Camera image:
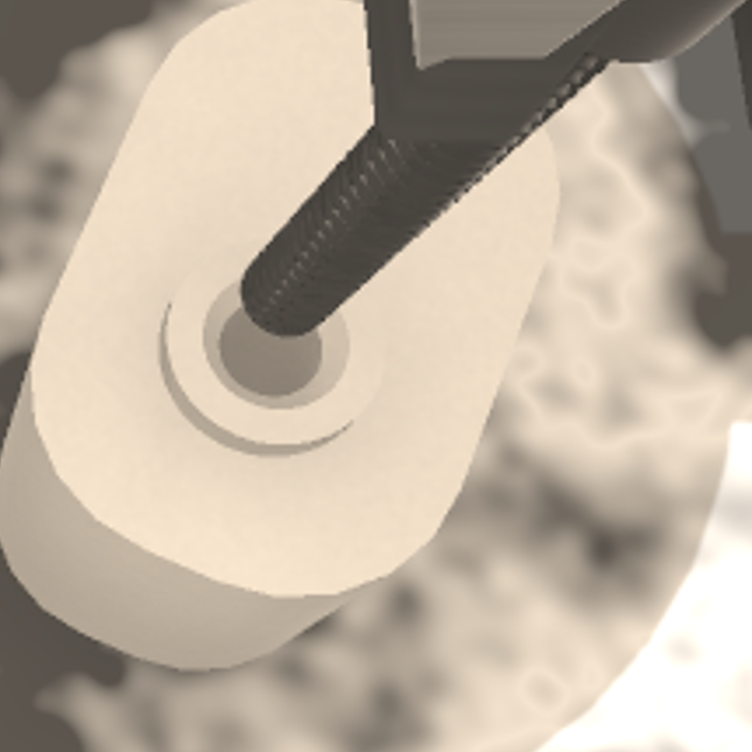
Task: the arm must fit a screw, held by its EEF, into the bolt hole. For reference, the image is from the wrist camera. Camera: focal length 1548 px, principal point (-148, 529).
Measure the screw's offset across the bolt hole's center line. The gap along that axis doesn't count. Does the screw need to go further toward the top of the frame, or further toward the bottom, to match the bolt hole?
Further toward the bottom
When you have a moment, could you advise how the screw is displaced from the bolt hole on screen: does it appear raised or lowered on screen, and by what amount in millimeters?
Raised, 2.4 mm
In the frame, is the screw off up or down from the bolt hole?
up
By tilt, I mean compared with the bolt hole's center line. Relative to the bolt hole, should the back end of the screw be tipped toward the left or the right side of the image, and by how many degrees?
Toward the left side, 6 degrees
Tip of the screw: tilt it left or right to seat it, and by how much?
Right by 6°
